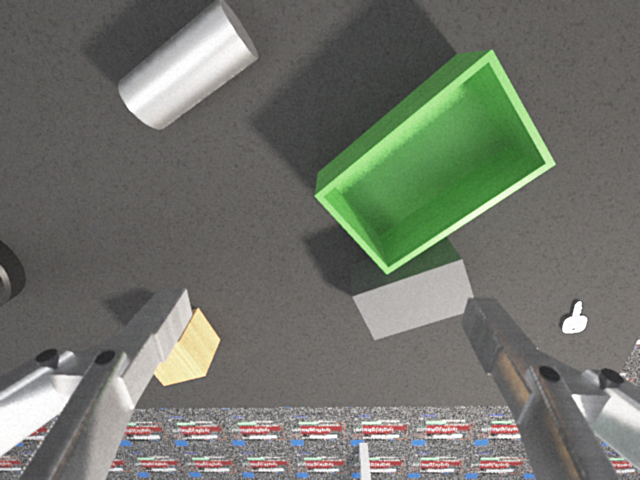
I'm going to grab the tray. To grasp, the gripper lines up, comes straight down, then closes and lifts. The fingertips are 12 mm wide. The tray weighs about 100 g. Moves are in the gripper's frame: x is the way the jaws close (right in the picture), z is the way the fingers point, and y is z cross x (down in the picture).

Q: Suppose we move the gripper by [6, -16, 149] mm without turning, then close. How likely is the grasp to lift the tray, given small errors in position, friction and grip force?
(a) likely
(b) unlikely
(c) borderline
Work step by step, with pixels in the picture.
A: Open fingertips: [272, 156] and [403, 159]
Their height above the table: 20 mm
Way in: clear.
The fingers overlap it by 34 mm from their tips.
Width at the pads: 19 mm
Once gripped, the pads press on it head-on.
Weight: about 100 g
Center of mass: [418, 166], 54 mm horizontally from the middle of where it's gripped
The pads can hold that.
Answer: a

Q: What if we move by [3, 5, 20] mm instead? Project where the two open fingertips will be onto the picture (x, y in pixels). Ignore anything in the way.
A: [217, 280] and [451, 287]

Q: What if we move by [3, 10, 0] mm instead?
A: [202, 324] and [465, 333]

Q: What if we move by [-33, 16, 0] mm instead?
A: [112, 331] and [367, 340]

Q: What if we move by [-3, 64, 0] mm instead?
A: [207, 413] and [424, 422]

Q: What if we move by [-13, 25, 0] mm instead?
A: [169, 350] and [416, 359]

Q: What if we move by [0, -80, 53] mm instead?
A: [206, 48] and [460, 52]

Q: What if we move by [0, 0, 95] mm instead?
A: [249, 203] and [407, 207]
